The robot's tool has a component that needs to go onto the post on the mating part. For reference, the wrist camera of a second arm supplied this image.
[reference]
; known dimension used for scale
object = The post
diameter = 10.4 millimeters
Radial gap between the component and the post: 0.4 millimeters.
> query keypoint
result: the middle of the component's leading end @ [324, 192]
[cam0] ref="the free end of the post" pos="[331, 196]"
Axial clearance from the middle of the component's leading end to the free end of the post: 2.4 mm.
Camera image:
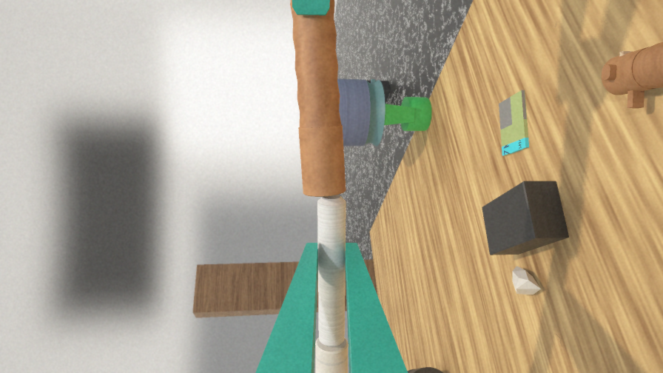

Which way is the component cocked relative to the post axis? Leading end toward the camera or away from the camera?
toward
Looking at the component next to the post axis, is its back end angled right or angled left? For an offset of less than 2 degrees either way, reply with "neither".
left
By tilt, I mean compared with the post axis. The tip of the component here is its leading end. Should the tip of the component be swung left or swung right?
It should be swung left.
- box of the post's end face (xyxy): [323, 193, 340, 199]
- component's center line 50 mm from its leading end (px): [315, 47]
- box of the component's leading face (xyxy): [303, 187, 345, 196]
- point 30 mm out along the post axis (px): [331, 114]
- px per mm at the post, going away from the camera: 0.8
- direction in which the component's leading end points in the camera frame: [0.06, 0.98, 0.19]
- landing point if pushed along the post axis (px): [324, 198]
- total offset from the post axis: 3.5 mm
